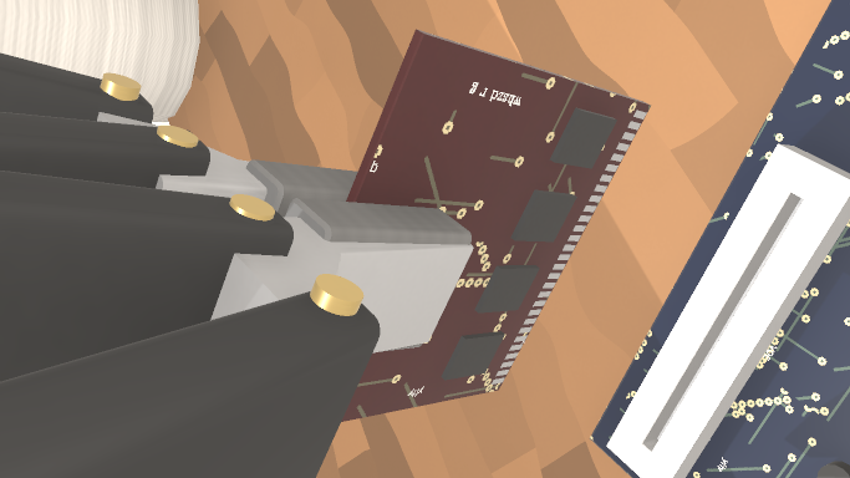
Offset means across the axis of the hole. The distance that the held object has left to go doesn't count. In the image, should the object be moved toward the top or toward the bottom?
Bottom
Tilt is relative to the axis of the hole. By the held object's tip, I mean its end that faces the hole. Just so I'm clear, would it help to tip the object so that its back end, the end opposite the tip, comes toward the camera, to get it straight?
No
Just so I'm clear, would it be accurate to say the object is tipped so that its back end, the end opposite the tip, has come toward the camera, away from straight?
Yes
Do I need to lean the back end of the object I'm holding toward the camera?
No.
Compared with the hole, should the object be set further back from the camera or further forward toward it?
Further forward
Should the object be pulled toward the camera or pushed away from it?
pulled
